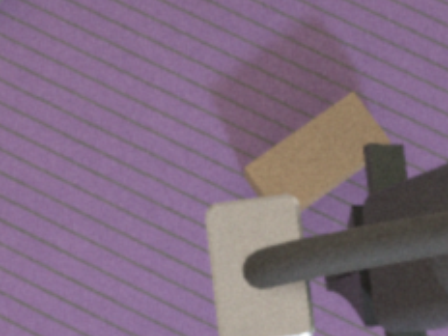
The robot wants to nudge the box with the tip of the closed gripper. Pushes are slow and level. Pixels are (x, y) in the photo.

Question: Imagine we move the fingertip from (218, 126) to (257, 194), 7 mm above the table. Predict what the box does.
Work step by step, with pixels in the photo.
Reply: In the photo, it goes mostly down.
The center of mass is at (316, 159).
The push's line passes left of the center of mass.
Pushing down, left of the center of mass, turns it counterclockwise.
Answer: It slides, and turns counterclockwise by about 40° (seen from above).
